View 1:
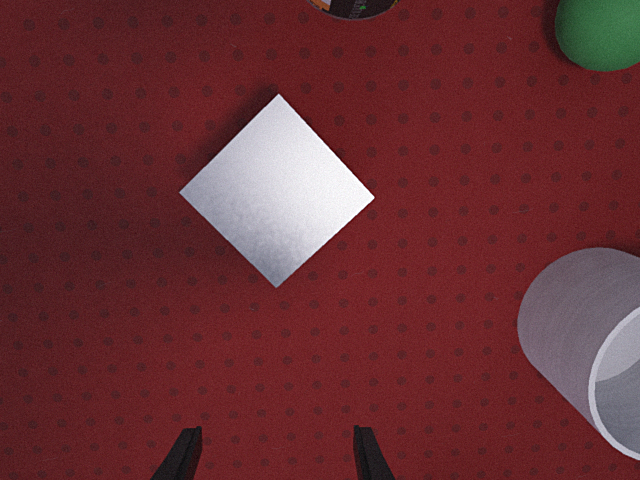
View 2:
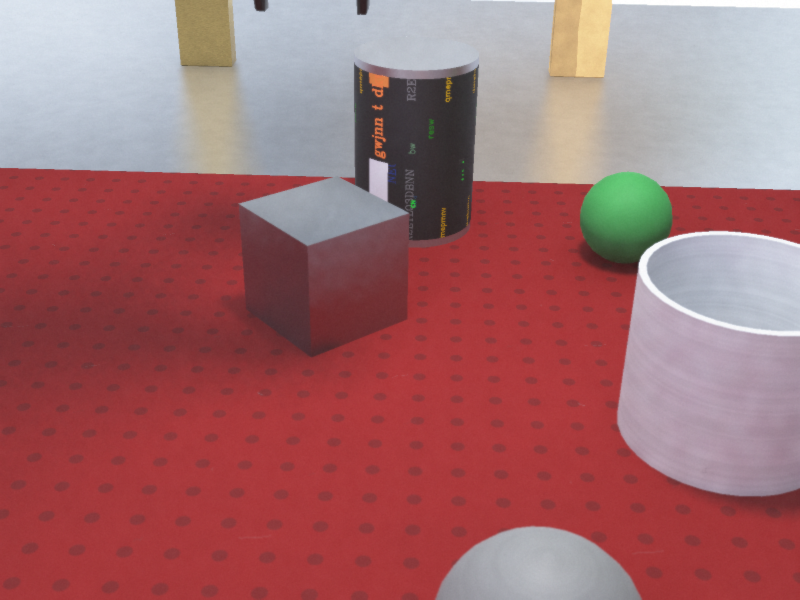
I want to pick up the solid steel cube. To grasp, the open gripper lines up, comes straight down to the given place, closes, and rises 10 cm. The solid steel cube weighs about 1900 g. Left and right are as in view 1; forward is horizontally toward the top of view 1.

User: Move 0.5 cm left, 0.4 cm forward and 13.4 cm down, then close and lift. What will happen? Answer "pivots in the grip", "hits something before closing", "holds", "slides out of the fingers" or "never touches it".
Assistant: slides out of the fingers

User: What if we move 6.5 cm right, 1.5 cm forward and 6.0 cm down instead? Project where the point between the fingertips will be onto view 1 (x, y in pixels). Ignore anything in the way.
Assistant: [461, 296]

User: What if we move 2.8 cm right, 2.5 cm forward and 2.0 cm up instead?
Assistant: [407, 385]

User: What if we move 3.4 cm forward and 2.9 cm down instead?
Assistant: [280, 274]

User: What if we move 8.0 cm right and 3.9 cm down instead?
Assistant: [519, 360]
